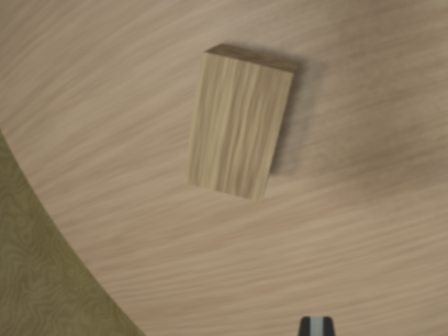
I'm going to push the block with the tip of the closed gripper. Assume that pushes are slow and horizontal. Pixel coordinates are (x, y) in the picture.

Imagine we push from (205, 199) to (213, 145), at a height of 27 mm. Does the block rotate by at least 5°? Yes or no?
Yes
